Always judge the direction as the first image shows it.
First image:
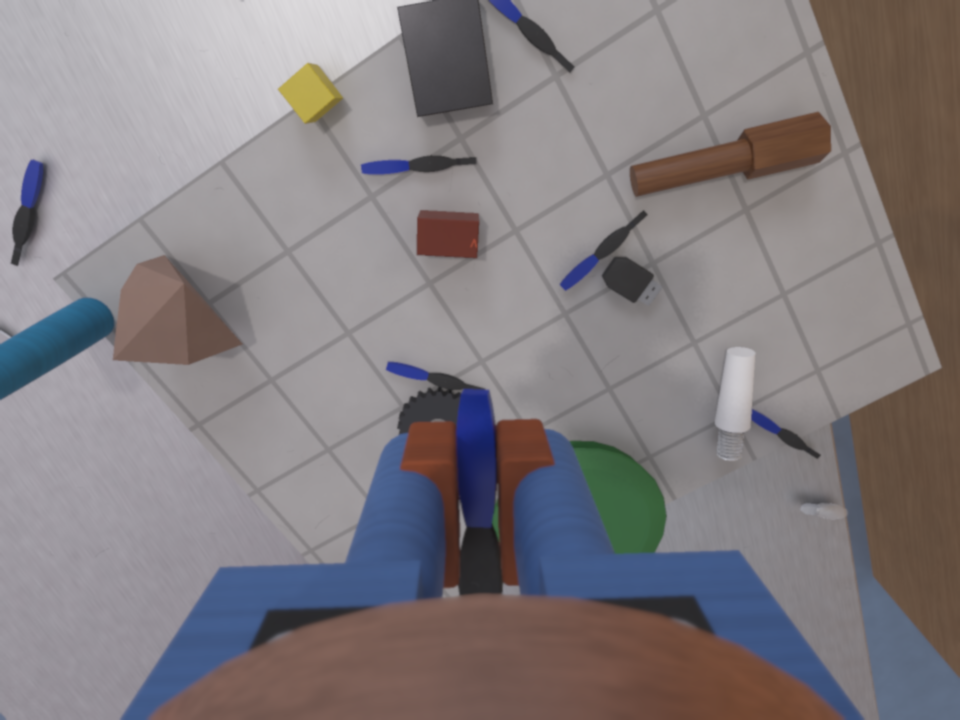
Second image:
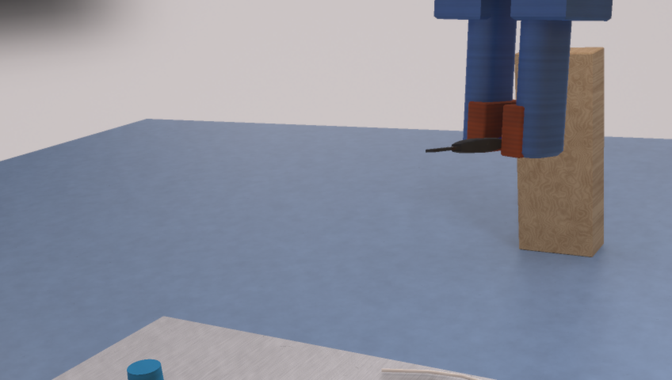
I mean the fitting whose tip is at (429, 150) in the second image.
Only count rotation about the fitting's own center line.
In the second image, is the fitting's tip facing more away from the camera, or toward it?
Toward
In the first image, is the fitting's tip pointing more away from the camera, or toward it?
Away
